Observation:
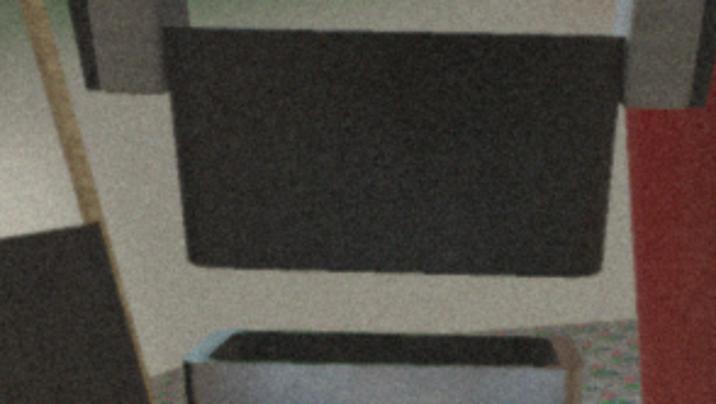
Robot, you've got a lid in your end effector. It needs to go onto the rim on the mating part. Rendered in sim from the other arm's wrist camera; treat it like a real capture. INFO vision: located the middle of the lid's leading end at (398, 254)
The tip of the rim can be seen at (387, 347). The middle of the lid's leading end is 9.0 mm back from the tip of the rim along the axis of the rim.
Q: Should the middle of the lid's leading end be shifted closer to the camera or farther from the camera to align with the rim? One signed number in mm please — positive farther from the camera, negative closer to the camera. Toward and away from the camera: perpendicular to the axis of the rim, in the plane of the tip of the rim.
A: -7.6
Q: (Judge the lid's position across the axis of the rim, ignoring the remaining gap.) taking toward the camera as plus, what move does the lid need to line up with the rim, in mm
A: +7.6 mm
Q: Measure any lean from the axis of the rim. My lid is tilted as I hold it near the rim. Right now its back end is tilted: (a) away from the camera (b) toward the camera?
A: b
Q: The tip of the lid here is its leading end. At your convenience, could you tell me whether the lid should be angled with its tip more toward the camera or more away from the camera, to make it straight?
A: Toward
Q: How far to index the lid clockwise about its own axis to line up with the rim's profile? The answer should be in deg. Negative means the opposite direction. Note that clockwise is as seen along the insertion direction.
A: 0
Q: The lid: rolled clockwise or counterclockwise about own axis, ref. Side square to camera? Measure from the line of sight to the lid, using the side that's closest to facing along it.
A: Clockwise
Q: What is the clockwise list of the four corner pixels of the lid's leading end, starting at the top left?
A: (178, 268), (222, 232), (586, 241), (606, 279)
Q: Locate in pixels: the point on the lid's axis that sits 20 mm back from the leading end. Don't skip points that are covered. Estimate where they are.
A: (397, 56)
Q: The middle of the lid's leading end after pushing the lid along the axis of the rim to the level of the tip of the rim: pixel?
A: (398, 333)
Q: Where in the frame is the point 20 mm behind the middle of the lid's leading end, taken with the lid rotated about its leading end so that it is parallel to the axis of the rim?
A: (397, 56)
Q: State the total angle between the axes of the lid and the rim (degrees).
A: 5 deg
